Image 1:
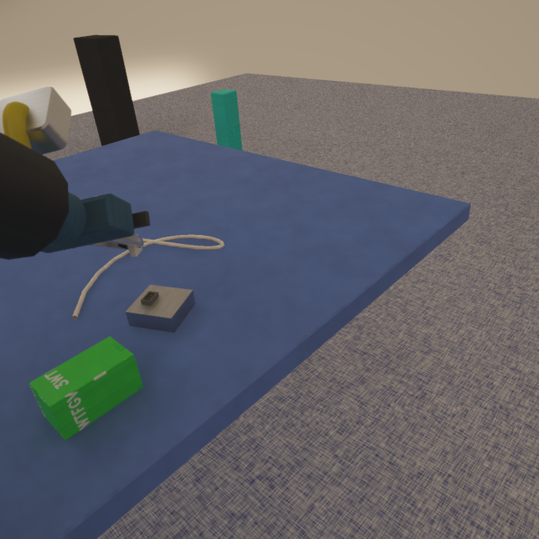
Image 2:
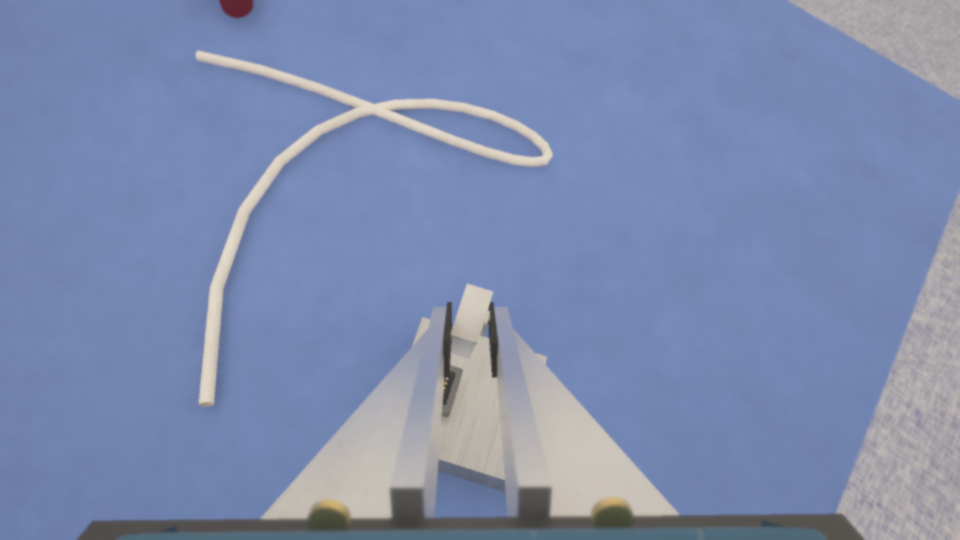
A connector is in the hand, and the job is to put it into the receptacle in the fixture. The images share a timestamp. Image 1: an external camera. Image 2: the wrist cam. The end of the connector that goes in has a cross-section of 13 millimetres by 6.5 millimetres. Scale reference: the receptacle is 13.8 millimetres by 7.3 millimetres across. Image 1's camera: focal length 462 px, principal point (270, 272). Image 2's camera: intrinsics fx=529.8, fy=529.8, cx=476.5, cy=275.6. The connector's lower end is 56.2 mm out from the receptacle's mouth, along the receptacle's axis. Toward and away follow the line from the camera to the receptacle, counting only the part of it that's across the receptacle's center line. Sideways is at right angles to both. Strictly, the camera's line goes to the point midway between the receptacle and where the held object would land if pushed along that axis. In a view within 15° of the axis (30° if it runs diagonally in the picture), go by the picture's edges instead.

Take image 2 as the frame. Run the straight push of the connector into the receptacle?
No. Swing the connector's back end 7° away from the camera, pivoting on its lower end. Move the connector 1.6 mm left and 4.2 mm away from the camera. Then push it straight in.
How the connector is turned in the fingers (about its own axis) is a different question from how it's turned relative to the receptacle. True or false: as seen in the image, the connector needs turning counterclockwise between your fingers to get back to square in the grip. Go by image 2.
True
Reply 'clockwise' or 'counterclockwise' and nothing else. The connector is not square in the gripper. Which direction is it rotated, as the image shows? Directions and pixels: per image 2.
clockwise
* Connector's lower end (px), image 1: (136, 253)
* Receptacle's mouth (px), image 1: (149, 296)
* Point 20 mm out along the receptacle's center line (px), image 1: (145, 280)
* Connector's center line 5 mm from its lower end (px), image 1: (135, 249)
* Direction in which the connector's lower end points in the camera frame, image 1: [0.13, 0.78, 0.62]
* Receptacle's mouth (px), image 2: (442, 385)
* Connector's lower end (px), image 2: (465, 334)
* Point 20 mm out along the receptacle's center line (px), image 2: (448, 366)
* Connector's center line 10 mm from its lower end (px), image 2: (469, 323)
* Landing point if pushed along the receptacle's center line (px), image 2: (442, 397)
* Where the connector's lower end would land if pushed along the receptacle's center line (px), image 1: (148, 298)
